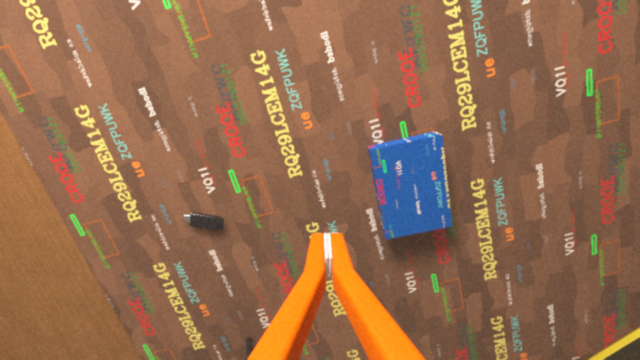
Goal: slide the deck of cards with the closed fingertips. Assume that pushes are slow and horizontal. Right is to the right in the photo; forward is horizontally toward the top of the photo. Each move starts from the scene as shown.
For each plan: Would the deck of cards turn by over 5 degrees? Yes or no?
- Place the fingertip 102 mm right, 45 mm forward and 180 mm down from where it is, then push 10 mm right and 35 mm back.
Yes
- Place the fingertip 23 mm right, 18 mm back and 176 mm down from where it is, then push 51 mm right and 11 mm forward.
Yes
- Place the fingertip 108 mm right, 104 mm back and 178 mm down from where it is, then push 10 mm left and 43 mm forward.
No
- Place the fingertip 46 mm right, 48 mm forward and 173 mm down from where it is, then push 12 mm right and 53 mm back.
Yes
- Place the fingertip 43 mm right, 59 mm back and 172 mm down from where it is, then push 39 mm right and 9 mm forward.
Yes
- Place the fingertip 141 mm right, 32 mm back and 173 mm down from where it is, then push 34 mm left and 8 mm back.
Yes
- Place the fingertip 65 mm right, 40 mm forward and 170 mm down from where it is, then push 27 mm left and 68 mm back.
Yes
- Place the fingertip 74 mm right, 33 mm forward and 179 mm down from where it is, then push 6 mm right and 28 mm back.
No
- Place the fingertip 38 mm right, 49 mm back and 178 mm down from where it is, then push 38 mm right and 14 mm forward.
No
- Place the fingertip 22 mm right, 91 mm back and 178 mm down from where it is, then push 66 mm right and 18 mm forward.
Yes
